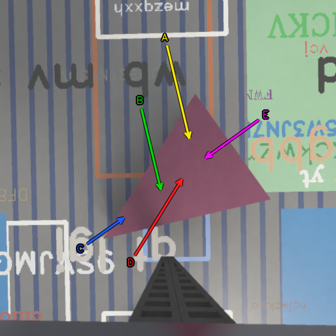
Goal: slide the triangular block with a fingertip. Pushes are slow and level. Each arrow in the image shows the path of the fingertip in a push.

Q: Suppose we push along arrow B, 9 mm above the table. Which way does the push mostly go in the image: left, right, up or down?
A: down

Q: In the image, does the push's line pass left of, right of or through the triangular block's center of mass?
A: Left of it

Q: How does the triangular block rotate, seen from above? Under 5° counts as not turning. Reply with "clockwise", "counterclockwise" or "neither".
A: counterclockwise
